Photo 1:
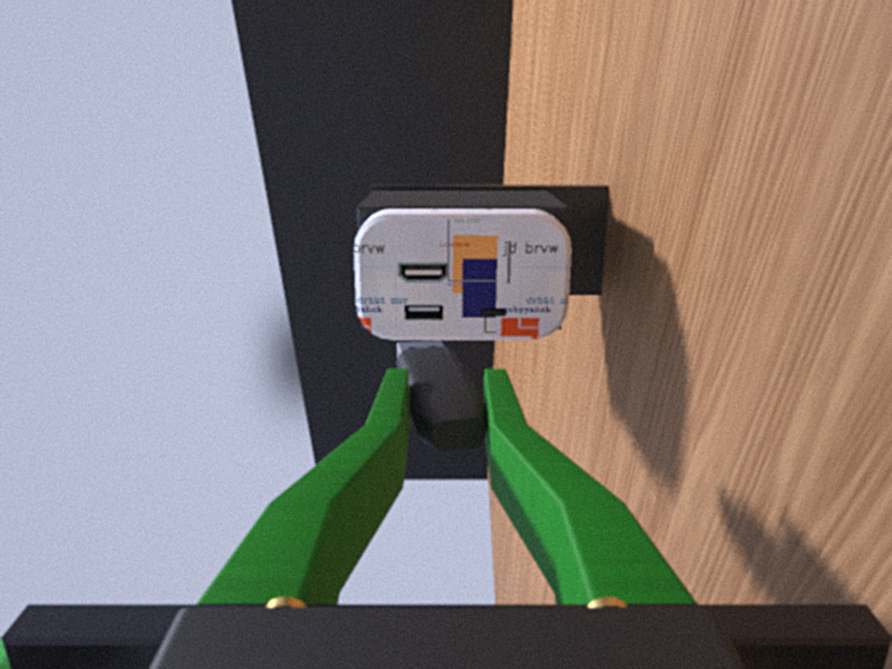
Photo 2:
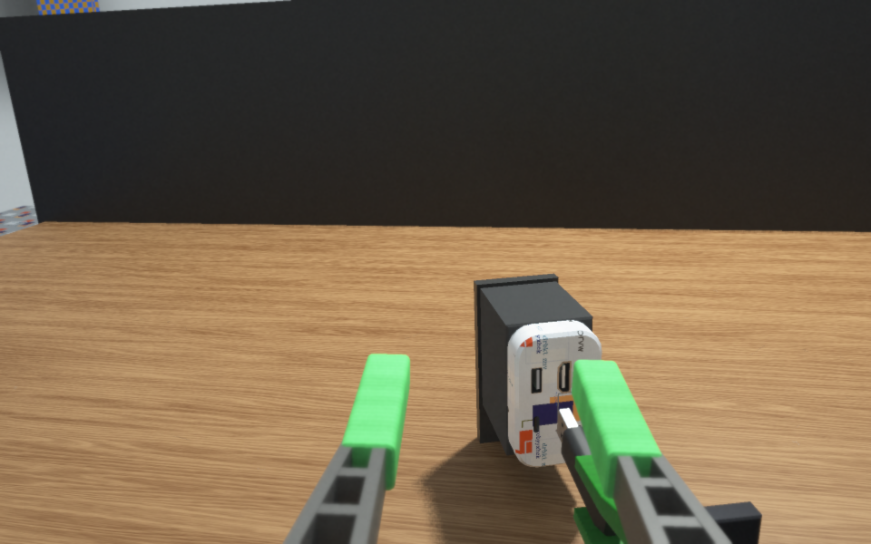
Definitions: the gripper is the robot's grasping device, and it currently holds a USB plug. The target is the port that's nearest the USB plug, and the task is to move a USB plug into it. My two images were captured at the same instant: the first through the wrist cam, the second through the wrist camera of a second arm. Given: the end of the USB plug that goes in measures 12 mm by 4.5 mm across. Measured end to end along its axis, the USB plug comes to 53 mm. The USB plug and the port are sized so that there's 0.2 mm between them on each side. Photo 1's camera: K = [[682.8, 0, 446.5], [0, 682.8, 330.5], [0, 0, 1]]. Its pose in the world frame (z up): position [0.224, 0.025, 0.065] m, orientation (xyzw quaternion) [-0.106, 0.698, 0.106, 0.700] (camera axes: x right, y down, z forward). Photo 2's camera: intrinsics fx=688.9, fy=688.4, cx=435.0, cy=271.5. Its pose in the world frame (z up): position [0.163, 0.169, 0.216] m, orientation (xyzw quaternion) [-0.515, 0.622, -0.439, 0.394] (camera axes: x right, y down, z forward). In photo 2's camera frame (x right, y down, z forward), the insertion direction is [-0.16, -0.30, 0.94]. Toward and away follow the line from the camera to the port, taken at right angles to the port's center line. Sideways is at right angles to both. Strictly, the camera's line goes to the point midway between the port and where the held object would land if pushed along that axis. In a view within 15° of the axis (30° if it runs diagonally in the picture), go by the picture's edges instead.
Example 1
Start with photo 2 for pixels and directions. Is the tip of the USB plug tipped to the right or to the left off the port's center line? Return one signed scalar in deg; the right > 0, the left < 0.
6

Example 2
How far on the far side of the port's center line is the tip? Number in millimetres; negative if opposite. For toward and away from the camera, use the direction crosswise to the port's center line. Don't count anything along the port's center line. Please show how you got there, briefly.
Photo 2: tip at [562, 420], port at [536, 380]
Photo 1: tip at [419, 348], port at [423, 312]
Let g be the gap along the axis, d the offset away from photo 2's camera, and s the offset to the right in photo 2
s ≈ -0.1 mm
In photo 2 it looks 18.8 mm out along the axis: 0.52 g + 0.85 d = 18.8
In photo 1 it looks 10.0 mm out along the axis: 0.27 g - 0.59 d - 0.76 s = 10.0
Solving: g = 36.4 mm, d = -0.2 mm
=> -0.2

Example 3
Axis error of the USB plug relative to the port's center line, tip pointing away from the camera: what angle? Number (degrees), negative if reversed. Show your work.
If it were straight, the USB plug would be seen about 35° from end-on
It's seen about 45° from end-on
Its back end leans 45 - 35 = 10° further from the camera, so its tip points nearer to the camera
=> -10

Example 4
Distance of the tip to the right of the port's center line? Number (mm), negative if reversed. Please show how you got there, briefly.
Tip at [562, 420], port at [536, 380]
Gap along the axis ≈ 36.0 mm
Pushed straight in, it lands at [536, 380]
Its miss has a component of 0.3 px to the left
Scale that way ≈ 2.21 px/mm
Offset = 0.3 / 2.21 = 0.1 mm
=> -0.1

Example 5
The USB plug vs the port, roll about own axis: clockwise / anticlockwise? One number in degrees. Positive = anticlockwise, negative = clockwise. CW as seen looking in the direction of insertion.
0

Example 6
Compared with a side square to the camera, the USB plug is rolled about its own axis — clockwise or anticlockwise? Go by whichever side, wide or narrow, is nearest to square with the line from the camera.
Clockwise
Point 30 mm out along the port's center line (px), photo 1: [420, 341]
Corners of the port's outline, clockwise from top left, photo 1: [404, 305], [443, 305], [443, 319], [404, 319]
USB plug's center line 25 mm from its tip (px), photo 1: [434, 382]
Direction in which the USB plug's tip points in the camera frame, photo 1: [-0.19, -0.29, 0.94]
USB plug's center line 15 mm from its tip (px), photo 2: [575, 445]
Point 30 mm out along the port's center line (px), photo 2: [558, 413]
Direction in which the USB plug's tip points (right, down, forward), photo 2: [-0.16, -0.47, 0.87]
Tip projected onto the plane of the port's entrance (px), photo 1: [423, 312]

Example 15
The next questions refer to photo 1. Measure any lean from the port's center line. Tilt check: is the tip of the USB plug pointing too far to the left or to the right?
left

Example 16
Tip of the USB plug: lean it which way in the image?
Right
